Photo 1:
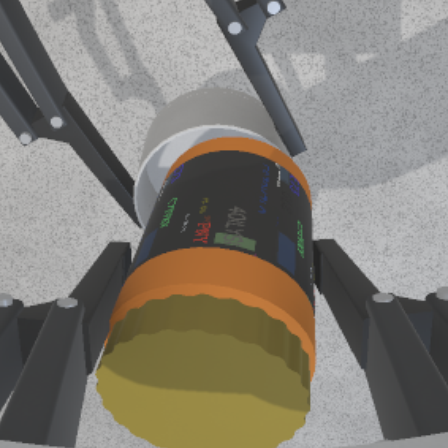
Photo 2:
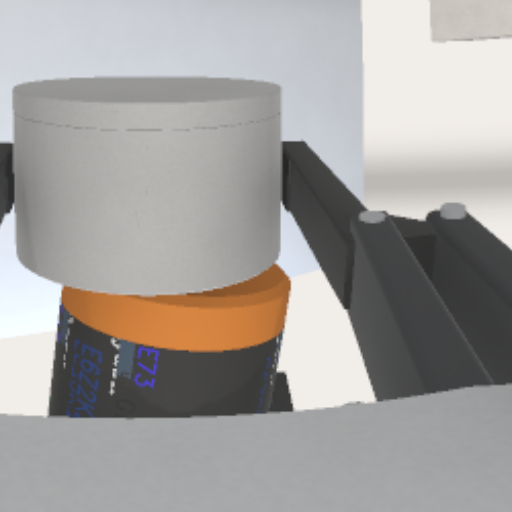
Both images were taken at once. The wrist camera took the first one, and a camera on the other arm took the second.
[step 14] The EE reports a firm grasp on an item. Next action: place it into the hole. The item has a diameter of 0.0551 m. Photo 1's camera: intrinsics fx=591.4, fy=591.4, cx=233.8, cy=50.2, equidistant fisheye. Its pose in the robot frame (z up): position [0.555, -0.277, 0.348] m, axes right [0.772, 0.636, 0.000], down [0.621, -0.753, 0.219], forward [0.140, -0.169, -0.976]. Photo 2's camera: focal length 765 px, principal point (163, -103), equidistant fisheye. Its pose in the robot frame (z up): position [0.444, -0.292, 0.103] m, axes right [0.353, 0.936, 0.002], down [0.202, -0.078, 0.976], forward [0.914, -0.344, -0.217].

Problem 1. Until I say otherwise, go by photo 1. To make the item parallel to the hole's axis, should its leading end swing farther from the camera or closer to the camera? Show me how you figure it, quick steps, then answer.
Leading end at (236, 200)
50 mm back along its center line: (221, 288)
If it were straight, that would be at (243, 284)
The difference has a component of 3.8 px farther from the camera
At about 2.56 px/mm, that's 3.8 / 2.56 = 1.5 mm
Its tail end leans asin(1.5 / 50) = 2° that way, so its leading end points closer to the camera
=> Farther
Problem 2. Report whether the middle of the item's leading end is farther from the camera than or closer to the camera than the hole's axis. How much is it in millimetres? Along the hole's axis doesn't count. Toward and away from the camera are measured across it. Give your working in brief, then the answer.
Photo 1: leading end at (236, 200), hole at (216, 201)
Photo 2: leading end at (179, 261), hole at (148, 250)
Let g be the gap along the axis, d the offset away from photo 1's camera, and s the offset to the right in photo 1
s ≈ 7.5 mm
In photo 1 it looks -0.1 mm out along the axis: 0.51 g + 0.86 d - 0.03 s = -0.1
In photo 2 it looks 2.9 mm out along the axis: 0.95 g - 0.27 d - 0.14 s = 2.9
Solving: g = 3.6 mm, d = -2.0 mm
=> 2.0 mm closer
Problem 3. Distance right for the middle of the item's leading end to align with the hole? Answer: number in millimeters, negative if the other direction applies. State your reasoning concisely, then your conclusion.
Leading end at (236, 200), hole at (216, 201)
Gap along the axis ≈ 3.6 mm
Pushed straight in, it lands at (236, 195)
Its miss has a component of 20.1 px right
Scale that way ≈ 2.66 px/mm
Offset = 20.1 / 2.66 = 7.6 mm
=> -7.6
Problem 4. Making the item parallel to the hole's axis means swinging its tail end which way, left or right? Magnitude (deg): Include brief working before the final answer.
Leading end at (236, 200)
50 mm back along its center line: (221, 288)
If it were straight, that would be at (243, 284)
The difference has a component of 22.0 px left
At about 3.37 px/mm, that's 22.0 / 3.37 = 6.5 mm
Its tail end leans asin(6.5 / 50) = 7° that way, so its leading end points right
=> 7° right
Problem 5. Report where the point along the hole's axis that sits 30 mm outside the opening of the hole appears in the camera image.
(217, 246)
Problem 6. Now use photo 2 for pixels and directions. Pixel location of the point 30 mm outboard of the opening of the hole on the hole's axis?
(149, 359)
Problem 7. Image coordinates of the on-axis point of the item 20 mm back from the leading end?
(169, 334)
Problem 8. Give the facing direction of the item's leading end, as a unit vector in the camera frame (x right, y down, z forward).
[0.13, -0.98, 0.18]
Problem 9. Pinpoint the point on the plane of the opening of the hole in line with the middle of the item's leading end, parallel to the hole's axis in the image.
(179, 248)
